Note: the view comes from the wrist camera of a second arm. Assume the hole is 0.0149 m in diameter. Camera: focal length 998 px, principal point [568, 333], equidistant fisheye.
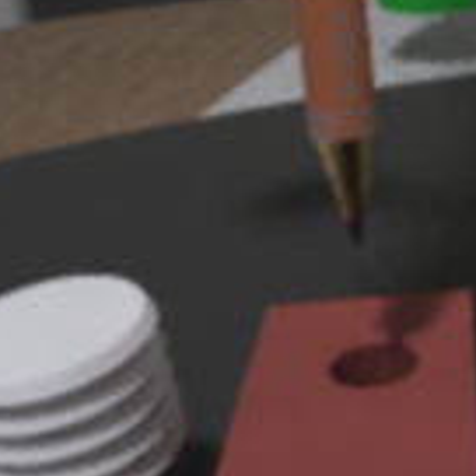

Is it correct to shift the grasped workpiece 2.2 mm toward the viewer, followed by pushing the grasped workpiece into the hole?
No. That move goes the wrong way. Tilt the grasped workpiece's back end 7 deg toward the viewer, pivoting on its leading end. Move the grasped workpiece 2.2 mm away from the viewer. Then push it straight in.
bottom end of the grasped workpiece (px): [357, 243]
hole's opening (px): [373, 361]
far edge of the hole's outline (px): [370, 339]
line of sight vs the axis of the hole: 60 deg
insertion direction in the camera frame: [0.04, 0.87, 0.49]
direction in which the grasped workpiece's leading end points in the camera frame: [0.06, 0.92, 0.38]
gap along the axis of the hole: 22.1 mm
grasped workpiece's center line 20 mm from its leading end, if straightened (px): [341, 118]
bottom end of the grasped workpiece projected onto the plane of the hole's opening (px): [376, 367]
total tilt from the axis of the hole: 7 deg
